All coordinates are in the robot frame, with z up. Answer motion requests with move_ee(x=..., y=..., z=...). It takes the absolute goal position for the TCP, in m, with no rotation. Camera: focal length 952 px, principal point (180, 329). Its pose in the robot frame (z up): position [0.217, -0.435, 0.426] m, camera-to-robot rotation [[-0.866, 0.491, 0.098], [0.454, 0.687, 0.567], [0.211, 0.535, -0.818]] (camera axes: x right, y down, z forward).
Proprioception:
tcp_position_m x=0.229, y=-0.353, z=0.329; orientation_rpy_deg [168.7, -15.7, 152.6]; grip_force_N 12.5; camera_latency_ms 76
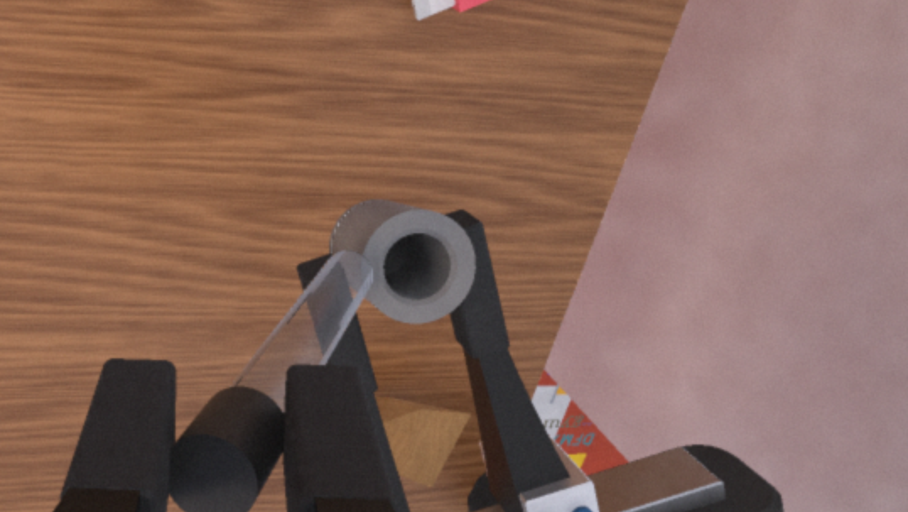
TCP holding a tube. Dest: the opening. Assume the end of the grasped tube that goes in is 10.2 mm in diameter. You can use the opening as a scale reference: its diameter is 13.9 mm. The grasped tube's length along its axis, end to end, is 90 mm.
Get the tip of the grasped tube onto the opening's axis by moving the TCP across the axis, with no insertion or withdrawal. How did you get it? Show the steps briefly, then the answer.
Now at x=0.229, y=-0.353, z=0.329
Move by x=-0.013, y=0.006, z=0.003
x: 0.229 - 0.013 = 0.216
y: -0.353 + 0.006 = -0.347
z: 0.329 + 0.003 = 0.332
Answer: move_ee(x=0.216, y=-0.347, z=0.332)

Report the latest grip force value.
12.5 N
